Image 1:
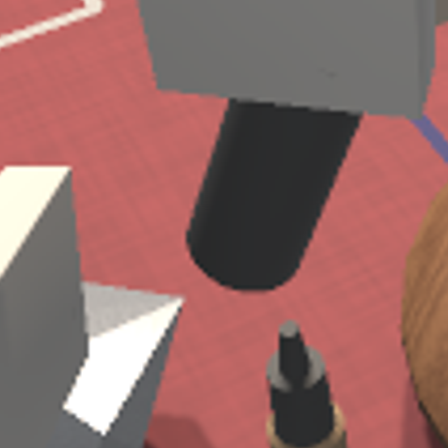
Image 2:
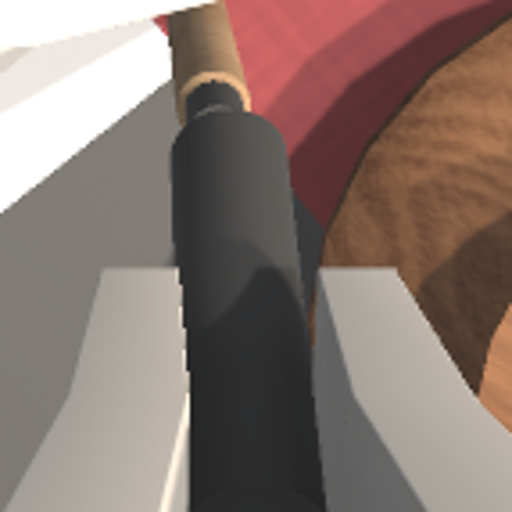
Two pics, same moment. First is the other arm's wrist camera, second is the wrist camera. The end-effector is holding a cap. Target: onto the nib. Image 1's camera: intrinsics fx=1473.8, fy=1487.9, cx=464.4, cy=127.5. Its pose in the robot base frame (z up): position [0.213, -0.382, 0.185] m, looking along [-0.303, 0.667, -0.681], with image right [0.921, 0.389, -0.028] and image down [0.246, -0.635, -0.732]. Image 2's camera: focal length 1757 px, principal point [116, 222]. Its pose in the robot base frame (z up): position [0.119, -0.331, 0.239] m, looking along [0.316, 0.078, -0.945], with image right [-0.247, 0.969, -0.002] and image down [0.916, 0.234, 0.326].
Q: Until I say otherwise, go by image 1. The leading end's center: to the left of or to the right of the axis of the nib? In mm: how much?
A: 2.6 mm left

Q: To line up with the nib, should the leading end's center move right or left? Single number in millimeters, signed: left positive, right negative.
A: -2.6

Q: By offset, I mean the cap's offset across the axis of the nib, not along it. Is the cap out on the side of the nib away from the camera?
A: Yes

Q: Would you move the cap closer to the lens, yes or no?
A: Yes

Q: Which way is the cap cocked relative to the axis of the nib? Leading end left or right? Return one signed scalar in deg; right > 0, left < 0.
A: -19

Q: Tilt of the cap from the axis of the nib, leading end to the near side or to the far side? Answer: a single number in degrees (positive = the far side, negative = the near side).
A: 8
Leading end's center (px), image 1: [244, 246]
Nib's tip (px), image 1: [288, 328]
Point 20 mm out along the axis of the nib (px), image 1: [262, 170]
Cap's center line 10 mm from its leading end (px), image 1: [271, 172]
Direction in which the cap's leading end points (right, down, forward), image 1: [-0.33, 0.65, 0.68]
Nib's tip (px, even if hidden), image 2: [221, 149]
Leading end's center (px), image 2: [228, 154]
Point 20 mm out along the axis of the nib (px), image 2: [234, 219]
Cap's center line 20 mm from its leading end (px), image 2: [239, 311]
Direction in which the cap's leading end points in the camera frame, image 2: [0.01, -0.64, 0.77]
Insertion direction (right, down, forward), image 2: [0.00, -0.33, 0.95]
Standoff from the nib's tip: 10.6 mm
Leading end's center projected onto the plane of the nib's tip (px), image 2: [221, 121]
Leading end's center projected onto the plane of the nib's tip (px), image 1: [259, 325]
